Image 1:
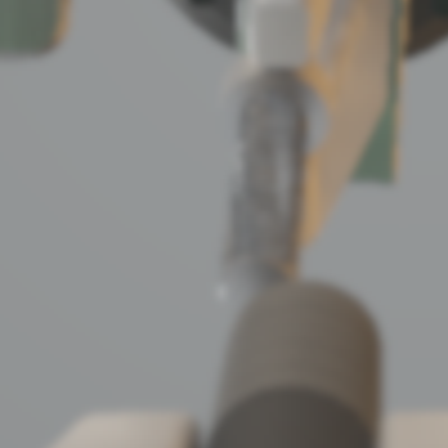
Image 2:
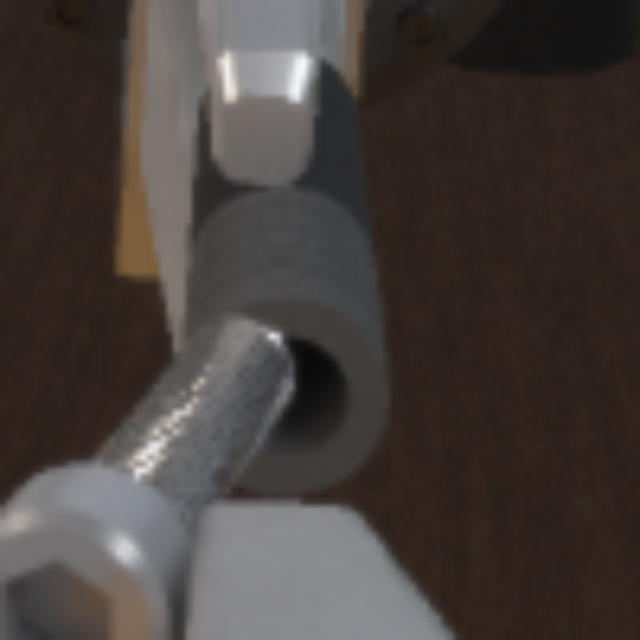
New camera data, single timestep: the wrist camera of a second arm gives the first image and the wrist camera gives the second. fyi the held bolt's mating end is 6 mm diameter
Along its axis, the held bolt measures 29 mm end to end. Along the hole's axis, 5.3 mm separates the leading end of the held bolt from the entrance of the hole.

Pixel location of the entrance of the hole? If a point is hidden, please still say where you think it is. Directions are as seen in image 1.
(305, 353)
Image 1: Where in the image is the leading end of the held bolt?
(259, 291)
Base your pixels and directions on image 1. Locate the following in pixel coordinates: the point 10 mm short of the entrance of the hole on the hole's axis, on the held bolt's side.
(311, 299)
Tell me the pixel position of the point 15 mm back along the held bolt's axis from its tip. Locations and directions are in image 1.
(269, 176)
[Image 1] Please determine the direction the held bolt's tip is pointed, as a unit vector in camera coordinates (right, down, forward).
[0.01, 0.42, -0.91]
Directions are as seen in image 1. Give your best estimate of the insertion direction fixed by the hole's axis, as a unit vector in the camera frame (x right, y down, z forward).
[0.00, 0.17, -0.99]
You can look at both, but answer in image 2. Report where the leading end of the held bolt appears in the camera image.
(240, 370)
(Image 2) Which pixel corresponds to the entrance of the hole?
(284, 397)
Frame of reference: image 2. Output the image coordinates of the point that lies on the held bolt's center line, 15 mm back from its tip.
(154, 488)
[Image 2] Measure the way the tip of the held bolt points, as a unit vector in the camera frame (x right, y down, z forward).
[0.26, -0.15, 0.96]
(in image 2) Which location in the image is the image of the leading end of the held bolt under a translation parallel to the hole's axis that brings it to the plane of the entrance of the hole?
(240, 330)
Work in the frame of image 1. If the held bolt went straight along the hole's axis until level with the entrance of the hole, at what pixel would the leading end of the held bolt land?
(253, 320)
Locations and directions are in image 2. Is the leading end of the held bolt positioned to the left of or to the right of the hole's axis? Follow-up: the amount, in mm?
2.3 mm left
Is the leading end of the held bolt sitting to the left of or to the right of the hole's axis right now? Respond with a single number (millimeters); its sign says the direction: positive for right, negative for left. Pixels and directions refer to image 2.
-2.3
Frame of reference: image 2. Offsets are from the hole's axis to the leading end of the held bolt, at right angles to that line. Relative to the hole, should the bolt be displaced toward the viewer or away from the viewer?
Away from the viewer
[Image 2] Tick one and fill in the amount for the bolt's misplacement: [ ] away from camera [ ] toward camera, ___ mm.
Toward camera, 3.8 mm
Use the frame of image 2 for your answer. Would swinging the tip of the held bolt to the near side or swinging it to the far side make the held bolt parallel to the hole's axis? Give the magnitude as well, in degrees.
1.7° to the near side
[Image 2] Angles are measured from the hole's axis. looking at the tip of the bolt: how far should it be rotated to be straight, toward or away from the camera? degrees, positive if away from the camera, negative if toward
-1.7°
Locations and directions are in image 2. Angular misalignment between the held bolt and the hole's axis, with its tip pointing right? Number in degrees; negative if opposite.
+14.8
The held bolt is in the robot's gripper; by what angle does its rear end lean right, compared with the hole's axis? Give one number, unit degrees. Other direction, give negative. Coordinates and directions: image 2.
-14.8
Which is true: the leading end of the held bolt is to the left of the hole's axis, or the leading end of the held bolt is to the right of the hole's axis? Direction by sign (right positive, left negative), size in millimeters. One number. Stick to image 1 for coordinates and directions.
-4.0
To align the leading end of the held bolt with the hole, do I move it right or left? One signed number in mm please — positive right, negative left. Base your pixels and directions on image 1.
+4.0
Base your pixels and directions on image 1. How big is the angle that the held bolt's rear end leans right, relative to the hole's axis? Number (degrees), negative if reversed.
-3.0
